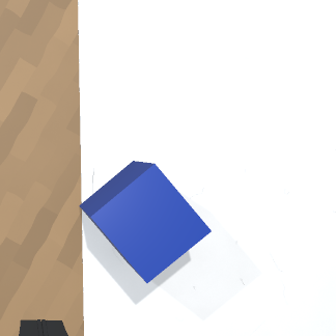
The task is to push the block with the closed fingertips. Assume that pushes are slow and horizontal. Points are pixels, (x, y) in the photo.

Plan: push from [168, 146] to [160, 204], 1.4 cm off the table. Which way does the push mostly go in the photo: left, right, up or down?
down

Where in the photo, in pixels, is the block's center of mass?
[139, 217]

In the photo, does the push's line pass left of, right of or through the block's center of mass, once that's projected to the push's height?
Right of it

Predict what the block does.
It slides, and turns clockwise by about 15° (seen from above).
